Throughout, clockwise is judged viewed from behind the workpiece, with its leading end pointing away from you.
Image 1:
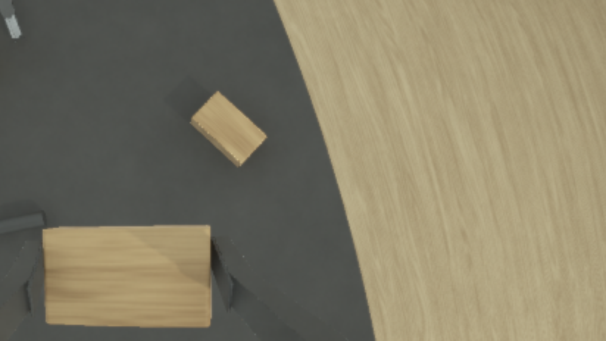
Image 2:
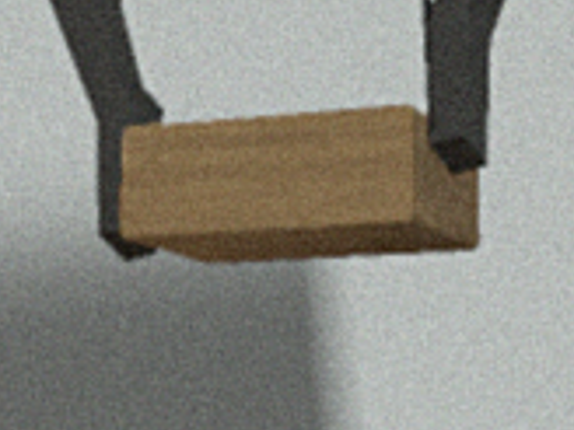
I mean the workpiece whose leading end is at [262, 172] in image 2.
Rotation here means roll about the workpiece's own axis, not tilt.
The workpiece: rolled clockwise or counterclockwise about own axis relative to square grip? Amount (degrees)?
counterclockwise, 11 degrees

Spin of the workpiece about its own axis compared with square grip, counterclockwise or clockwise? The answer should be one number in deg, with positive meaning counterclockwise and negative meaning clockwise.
11
